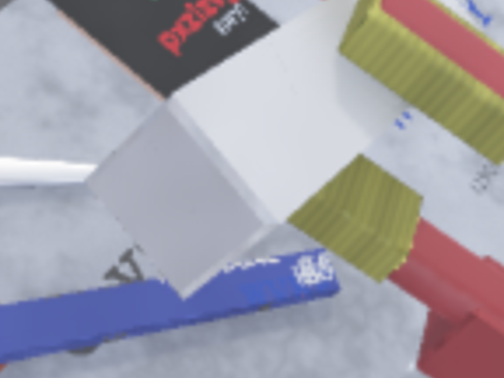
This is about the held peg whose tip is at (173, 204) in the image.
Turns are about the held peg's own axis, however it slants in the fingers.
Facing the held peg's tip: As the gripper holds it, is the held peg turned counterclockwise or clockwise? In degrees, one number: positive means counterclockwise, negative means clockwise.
-8.0
